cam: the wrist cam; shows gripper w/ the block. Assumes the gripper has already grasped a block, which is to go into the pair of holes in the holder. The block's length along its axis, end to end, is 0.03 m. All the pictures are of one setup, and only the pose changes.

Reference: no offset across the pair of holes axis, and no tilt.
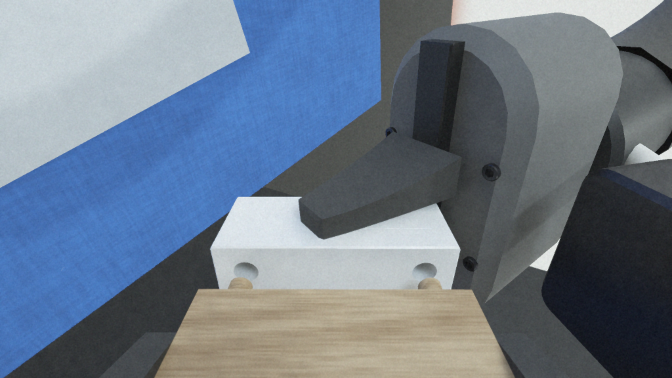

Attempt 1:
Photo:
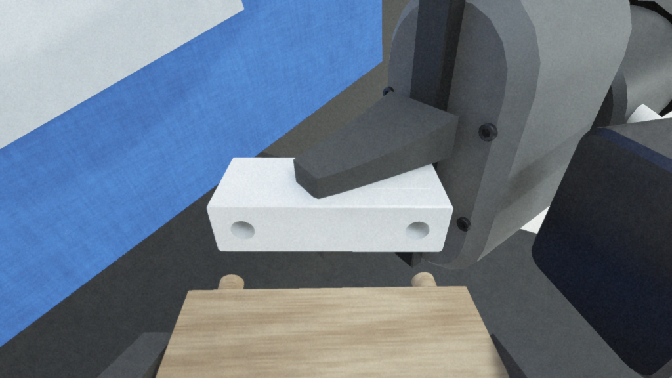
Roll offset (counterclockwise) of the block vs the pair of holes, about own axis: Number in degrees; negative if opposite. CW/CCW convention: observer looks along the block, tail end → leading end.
-3

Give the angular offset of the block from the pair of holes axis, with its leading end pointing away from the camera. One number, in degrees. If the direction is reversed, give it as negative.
0

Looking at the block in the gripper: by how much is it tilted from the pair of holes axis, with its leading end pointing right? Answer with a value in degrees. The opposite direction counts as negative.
-4

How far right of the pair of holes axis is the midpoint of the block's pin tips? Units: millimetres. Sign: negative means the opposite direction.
0.1
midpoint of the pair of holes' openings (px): (330, 230)
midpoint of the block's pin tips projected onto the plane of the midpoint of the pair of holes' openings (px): (330, 245)
